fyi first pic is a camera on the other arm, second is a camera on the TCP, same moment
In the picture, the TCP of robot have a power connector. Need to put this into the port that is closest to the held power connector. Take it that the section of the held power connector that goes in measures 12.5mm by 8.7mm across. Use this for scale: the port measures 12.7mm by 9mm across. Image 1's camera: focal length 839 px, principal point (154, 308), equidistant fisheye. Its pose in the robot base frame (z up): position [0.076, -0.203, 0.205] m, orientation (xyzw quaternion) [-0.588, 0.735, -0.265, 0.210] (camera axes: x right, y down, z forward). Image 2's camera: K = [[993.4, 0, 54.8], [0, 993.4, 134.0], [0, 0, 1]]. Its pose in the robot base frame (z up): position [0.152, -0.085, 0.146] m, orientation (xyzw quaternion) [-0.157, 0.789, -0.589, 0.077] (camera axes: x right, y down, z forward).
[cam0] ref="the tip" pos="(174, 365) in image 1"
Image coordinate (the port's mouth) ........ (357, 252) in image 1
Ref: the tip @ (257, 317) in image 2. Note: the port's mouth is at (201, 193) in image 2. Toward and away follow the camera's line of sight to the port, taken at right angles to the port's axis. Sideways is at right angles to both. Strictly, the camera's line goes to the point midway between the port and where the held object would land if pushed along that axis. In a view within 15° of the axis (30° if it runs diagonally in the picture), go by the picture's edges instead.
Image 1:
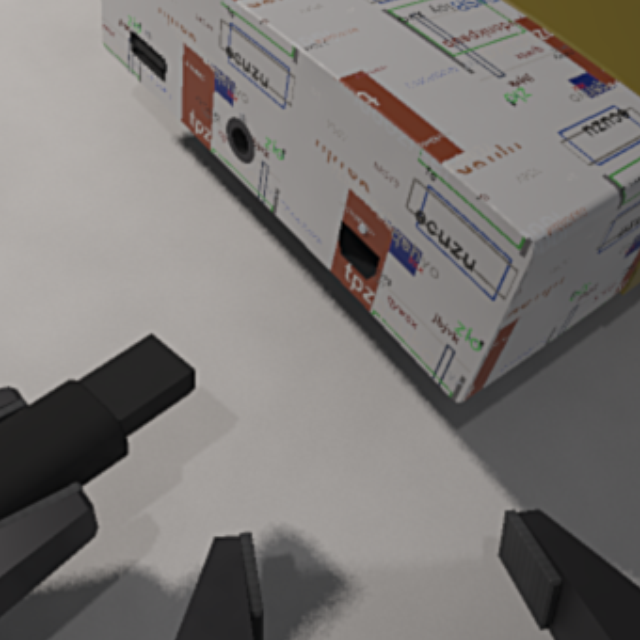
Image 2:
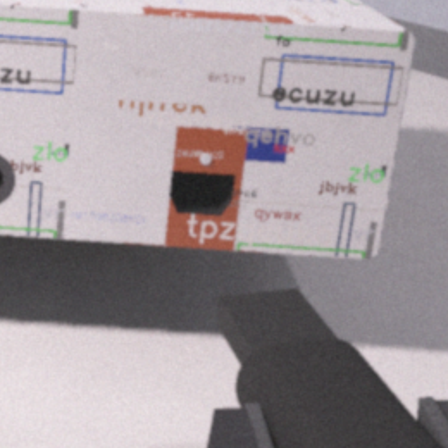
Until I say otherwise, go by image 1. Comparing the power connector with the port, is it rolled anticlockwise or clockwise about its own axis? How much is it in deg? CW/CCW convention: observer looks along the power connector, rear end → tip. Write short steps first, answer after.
Across its tip, its midline runs from (153, 347) to (196, 384)
Matched to the port, that would run from (153, 345) to (196, 386)
So it's rolled about 7° anticlockwise
Answer: 7° anticlockwise
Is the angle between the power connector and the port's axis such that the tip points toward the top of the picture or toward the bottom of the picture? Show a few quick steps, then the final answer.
Tip at (174, 365)
30 mm back along its center line: (44, 452)
If it were straight, that would be at (32, 435)
The difference has a component of 20.0 px toward the bottom of the picture
At about 5.64 px/mm, that's 20.0 / 5.64 = 3.5 mm
Its rear end leans asin(3.5 / 30) = 7° that way, so its tip points toward the top of the picture
Answer: up
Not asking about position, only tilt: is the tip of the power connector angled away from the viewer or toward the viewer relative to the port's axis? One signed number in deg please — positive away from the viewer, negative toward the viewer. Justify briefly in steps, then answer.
If it were straight, the power connector would be seen about 71° from end-on
It's seen about 66° from end-on
Its rear end leans 71 - 66 = 5° toward the viewer, so its tip points away from the viewer
Answer: +5
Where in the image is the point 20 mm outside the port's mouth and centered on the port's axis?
(282, 289)
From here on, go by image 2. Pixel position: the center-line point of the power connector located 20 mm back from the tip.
(304, 386)
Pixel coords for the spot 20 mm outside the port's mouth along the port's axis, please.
(214, 232)
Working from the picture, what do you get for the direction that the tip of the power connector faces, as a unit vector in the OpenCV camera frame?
[-0.13, -0.29, 0.95]
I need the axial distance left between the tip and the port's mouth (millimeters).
47.4
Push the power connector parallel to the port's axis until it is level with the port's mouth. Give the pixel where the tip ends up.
(216, 205)
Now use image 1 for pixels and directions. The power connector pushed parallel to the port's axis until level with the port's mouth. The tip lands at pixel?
(364, 270)
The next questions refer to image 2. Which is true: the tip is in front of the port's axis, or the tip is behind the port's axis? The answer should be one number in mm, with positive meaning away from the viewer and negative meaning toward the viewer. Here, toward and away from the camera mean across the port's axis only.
+3.4
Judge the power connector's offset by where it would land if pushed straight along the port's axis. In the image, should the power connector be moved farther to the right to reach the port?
No
